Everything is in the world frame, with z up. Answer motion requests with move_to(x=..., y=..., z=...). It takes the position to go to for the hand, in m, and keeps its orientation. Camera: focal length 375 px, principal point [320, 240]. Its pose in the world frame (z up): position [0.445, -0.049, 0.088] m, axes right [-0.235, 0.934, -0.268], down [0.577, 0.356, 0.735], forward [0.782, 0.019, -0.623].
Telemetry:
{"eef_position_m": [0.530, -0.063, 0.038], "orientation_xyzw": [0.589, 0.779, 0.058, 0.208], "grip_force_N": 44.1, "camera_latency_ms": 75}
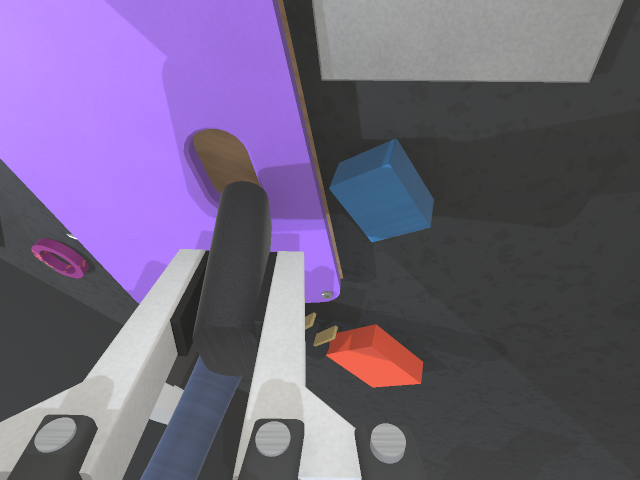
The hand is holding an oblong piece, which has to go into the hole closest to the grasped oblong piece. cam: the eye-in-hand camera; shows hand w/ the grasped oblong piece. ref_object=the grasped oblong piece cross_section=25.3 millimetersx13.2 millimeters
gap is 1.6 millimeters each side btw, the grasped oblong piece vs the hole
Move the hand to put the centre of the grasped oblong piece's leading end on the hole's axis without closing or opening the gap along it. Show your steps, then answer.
Now at [0.530, -0.063, 0.038]
Move by [-0.009, -0.008, 0.001]
x: 0.530 - 0.009 = 0.521
y: -0.063 - 0.008 = -0.071
z: 0.038 + 0.001 = 0.039
=> move_to(x=0.521, y=-0.071, z=0.039)
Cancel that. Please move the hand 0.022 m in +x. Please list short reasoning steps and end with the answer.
Now at [0.530, -0.063, 0.038]
Move by [0.022, 0.000, 0.000]
x: 0.530 + 0.022 = 0.552
y: -0.063 + 0.000 = -0.063
z: 0.038 + 0.000 = 0.038
=> move_to(x=0.552, y=-0.063, z=0.038)
